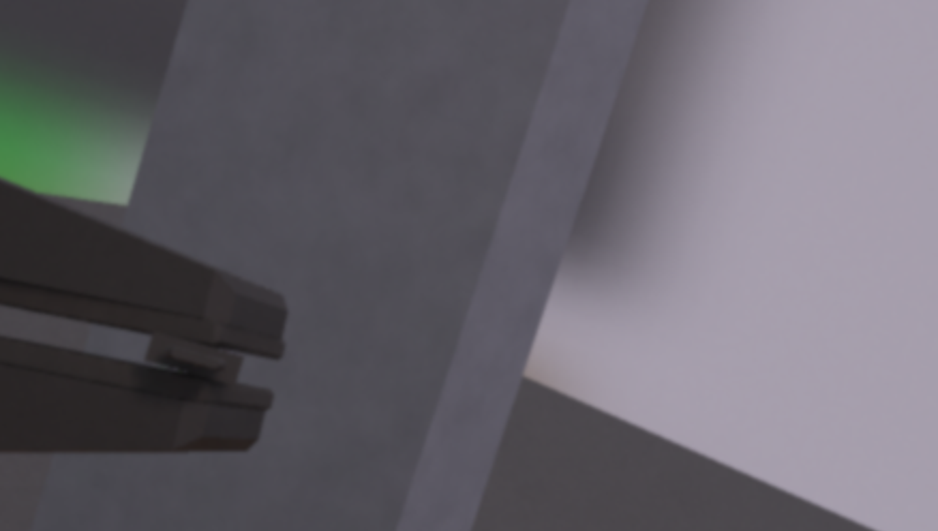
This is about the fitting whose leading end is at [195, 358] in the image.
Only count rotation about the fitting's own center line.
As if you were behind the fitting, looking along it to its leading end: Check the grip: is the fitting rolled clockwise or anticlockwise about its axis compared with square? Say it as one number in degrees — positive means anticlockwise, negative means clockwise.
4
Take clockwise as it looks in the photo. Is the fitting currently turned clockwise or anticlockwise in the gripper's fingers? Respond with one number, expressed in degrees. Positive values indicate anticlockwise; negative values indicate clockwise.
-4
